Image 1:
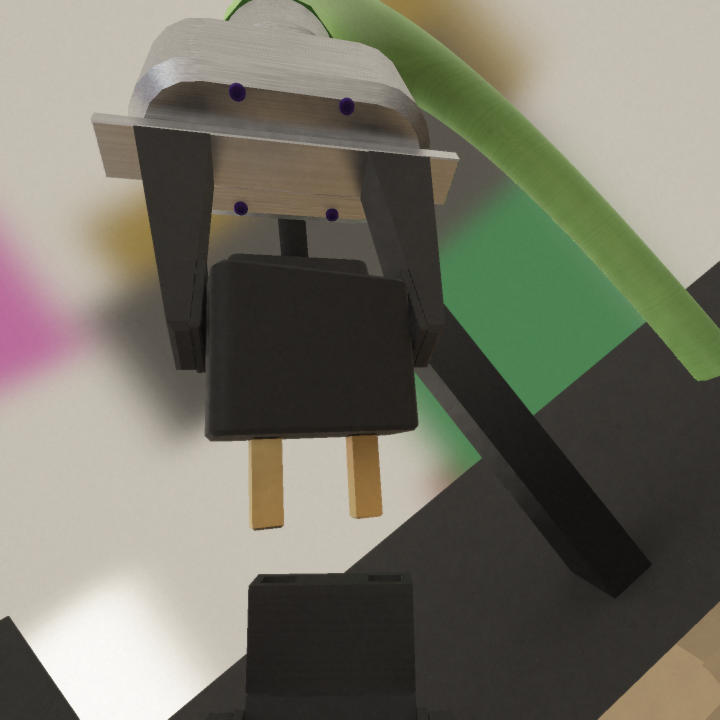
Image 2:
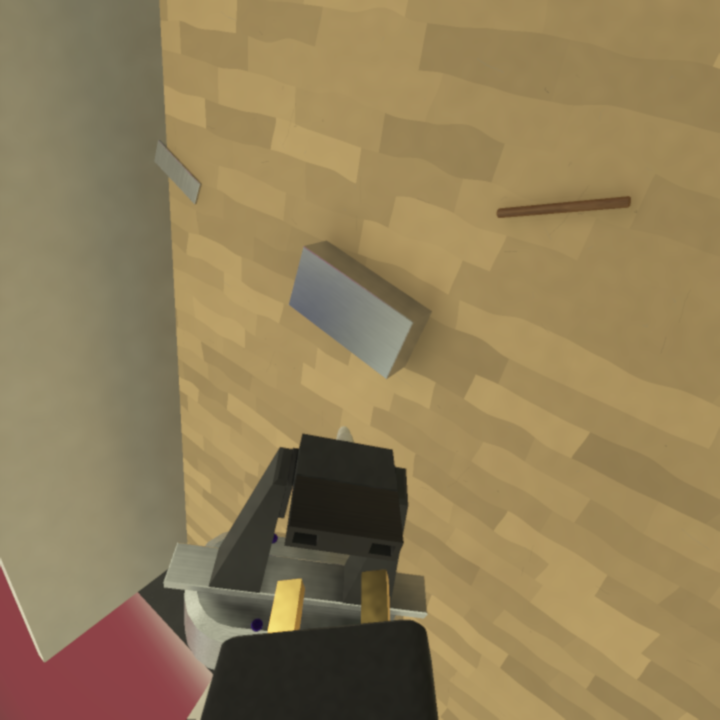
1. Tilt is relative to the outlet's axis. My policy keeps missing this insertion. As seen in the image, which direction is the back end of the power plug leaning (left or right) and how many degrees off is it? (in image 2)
Left, 2 degrees
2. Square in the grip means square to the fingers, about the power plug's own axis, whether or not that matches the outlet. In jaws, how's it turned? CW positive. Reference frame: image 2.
-10°
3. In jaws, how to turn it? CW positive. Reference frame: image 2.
+10°
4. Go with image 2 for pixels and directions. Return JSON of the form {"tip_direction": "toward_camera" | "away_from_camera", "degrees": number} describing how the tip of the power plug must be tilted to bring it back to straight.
{"tip_direction": "toward_camera", "degrees": 3}
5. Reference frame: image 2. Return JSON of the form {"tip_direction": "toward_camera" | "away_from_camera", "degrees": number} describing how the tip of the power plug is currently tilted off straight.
{"tip_direction": "away_from_camera", "degrees": 3}
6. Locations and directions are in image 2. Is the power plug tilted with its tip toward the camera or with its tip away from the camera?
It's tilted 3° with its tip away from the camera.
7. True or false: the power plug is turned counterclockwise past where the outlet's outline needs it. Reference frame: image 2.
True
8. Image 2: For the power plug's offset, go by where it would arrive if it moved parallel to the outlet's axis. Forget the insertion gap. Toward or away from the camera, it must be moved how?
Away from the camera
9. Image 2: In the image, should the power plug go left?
No
